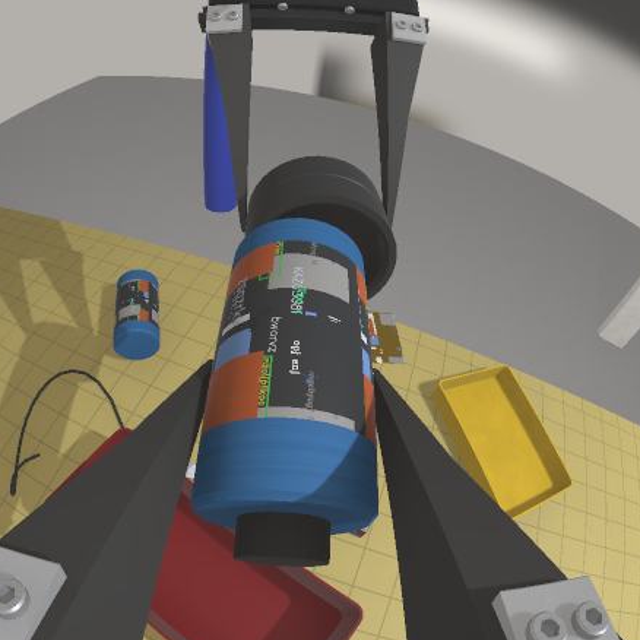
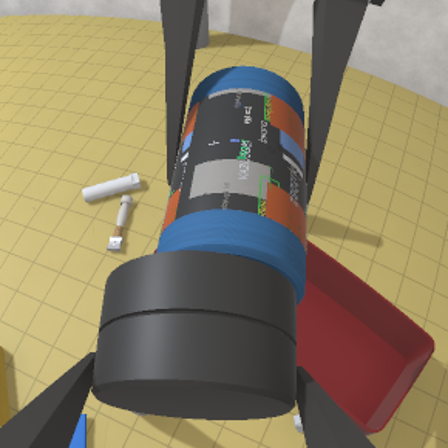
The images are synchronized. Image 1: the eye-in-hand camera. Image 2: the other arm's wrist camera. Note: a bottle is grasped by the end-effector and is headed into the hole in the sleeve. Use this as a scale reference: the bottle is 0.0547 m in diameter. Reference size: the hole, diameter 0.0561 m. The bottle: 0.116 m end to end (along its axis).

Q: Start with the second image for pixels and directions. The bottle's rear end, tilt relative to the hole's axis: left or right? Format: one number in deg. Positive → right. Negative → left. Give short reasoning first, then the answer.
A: Leading end at [227, 292]
50 mm back along its center line: [239, 187]
If it were straight, that would be at [231, 182]
The difference has a component of 8.2 px right
At about 2.46 px/mm, that's 8.2 / 2.46 = 3.3 mm
Its rear end leans asin(3.3 / 50) = 4° that way, so its leading end points left
=> 4
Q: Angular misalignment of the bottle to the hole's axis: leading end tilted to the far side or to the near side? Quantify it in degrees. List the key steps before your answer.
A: Leading end at [227, 292]
50 mm back along its center line: [239, 187]
If it were straight, that would be at [231, 182]
The difference has a component of 4.3 px to the far side
At about 1.49 px/mm, that's 4.3 / 1.49 = 2.9 mm
Its rear end leans asin(2.9 / 50) = 3° that way, so its leading end points to the near side
=> near side, 3 deg
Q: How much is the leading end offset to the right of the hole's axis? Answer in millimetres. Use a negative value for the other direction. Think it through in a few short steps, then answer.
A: Leading end at [227, 292], hole at [200, 297]
Gap along the axis ≈ 3.0 mm
Pushed straight in, it lands at [227, 300]
Its miss has a component of 27.1 px right
Scale that way ≈ 2.86 px/mm
Offset = 27.1 / 2.86 = 9.5 mm
=> 9.5
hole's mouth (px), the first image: [320, 262]
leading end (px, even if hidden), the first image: [298, 267]
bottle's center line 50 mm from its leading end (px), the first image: [293, 366]
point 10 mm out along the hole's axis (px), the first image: [322, 277]
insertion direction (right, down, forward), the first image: [-0.01, -0.82, 0.58]
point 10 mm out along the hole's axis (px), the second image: [202, 272]
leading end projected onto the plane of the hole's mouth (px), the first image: [298, 262]
